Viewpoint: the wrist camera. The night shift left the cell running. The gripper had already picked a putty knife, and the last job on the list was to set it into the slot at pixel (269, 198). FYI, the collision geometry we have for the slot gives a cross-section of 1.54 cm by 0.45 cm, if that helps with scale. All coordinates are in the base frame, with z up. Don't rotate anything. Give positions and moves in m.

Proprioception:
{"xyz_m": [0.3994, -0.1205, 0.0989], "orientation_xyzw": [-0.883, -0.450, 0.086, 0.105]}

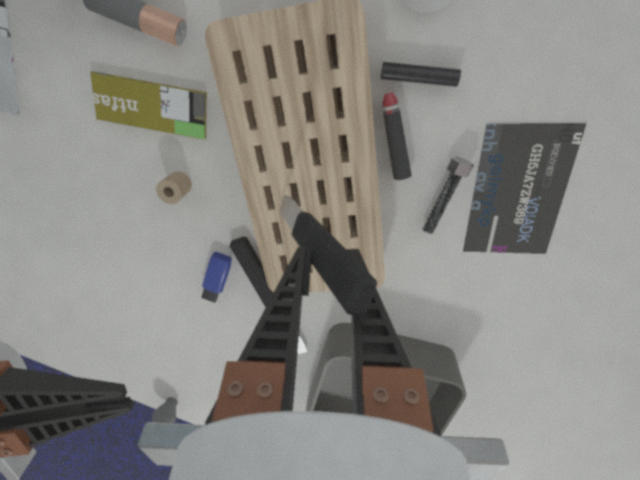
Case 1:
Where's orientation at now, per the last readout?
[-0.883, -0.450, 0.086, 0.105]
